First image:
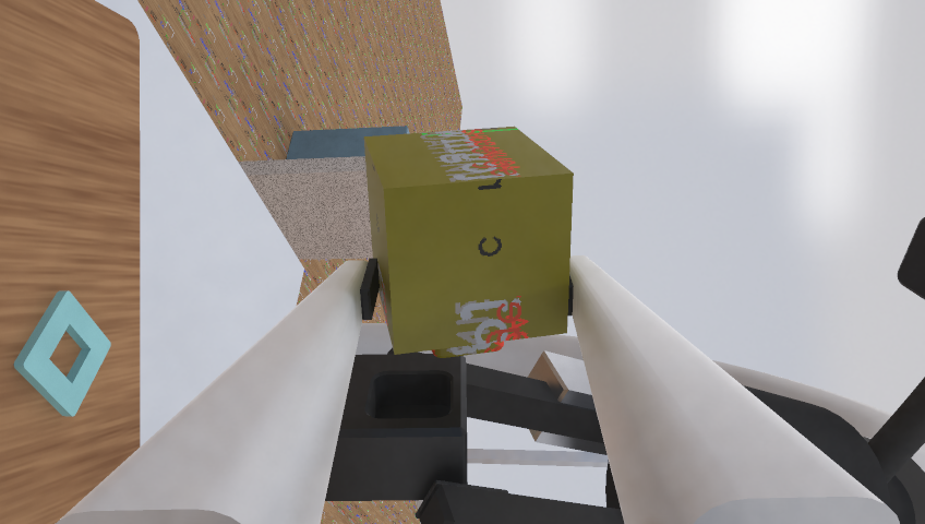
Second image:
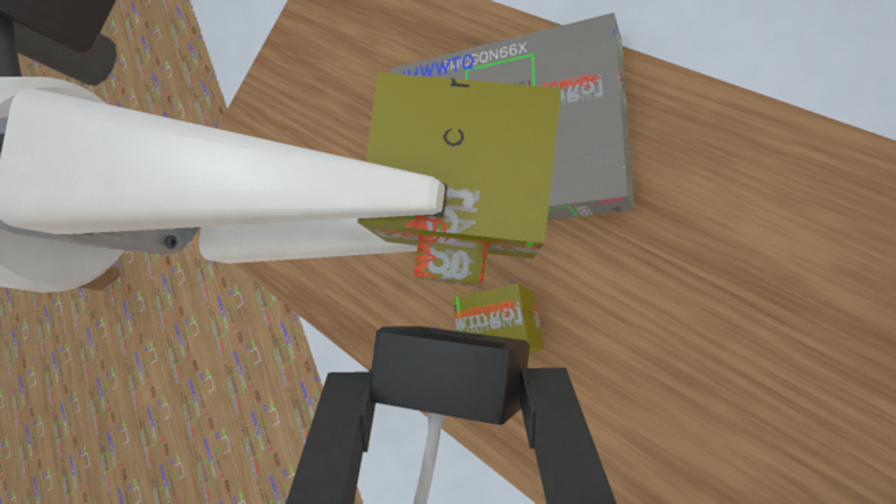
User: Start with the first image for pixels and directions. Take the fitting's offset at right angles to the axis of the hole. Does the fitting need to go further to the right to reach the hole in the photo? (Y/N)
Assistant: N

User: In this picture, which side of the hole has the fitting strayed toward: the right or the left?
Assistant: It has strayed toward the right.

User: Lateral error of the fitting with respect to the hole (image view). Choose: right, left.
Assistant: Right

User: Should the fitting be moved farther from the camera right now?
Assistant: No

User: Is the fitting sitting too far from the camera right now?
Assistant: Yes

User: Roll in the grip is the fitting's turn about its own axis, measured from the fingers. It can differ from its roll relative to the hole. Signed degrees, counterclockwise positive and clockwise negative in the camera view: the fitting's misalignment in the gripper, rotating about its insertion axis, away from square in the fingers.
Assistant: 11.8°

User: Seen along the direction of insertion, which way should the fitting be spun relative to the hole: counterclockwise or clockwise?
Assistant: It should be spun clockwise.

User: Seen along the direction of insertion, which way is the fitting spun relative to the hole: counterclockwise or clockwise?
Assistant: It's spun counterclockwise.

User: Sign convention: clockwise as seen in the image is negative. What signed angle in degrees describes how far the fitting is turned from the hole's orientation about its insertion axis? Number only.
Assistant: 11.8
